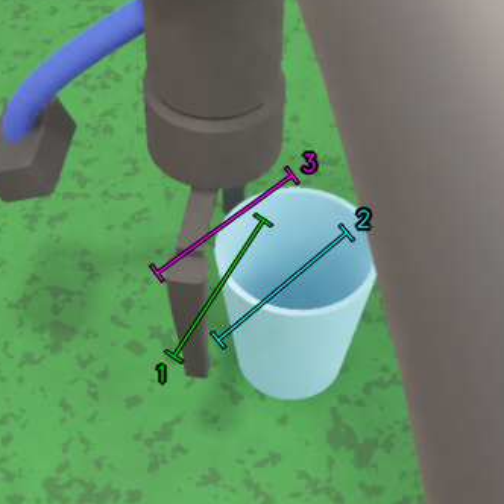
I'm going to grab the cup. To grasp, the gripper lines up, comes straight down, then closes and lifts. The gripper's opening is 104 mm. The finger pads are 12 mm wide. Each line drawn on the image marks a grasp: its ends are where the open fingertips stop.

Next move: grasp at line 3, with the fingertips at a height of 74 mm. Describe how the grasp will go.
The fingers miss it, and close on air.
